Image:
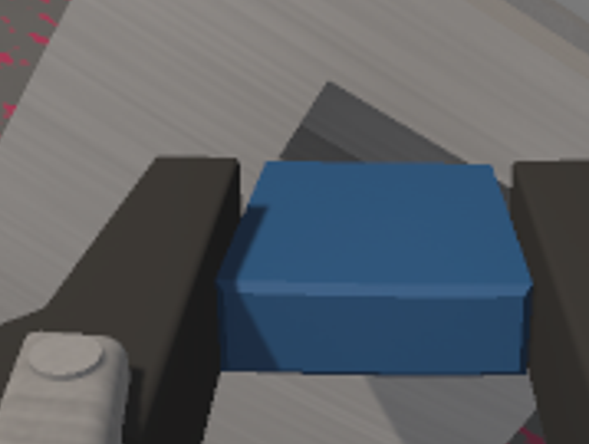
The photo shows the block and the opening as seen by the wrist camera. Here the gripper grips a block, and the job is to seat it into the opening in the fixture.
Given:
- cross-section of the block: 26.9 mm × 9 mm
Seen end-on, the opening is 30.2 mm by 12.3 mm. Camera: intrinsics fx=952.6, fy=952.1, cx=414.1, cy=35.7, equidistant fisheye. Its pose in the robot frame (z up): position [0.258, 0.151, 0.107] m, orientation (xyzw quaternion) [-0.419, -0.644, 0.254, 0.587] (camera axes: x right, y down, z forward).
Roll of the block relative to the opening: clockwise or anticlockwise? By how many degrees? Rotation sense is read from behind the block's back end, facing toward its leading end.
anticlockwise, 32 degrees
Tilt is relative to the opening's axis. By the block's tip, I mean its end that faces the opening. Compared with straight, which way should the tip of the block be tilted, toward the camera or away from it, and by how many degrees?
Toward the camera, 5°
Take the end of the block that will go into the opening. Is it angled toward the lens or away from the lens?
Away from the lens
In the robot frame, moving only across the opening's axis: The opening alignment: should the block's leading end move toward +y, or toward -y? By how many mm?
+y, 3.0 mm
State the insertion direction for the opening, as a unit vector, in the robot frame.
[-1.00, 0.00, 0.00]
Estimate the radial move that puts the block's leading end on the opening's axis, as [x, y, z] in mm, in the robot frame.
[0.0, 3.0, 1.7]
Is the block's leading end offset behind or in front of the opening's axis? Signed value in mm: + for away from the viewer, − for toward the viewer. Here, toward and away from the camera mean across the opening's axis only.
-0.4
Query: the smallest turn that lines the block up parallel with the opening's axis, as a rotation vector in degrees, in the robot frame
[0, 3, 3]
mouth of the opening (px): [404, 179]
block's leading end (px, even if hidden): [378, 196]
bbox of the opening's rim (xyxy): [277, 79, 529, 270]
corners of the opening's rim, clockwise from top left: [328, 79], [529, 198], [475, 270], [277, 158]
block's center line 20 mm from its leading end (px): [376, 260]
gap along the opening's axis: 5.7 mm
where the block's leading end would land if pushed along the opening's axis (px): [378, 178]
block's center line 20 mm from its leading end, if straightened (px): [379, 274]
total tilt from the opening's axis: 5 degrees
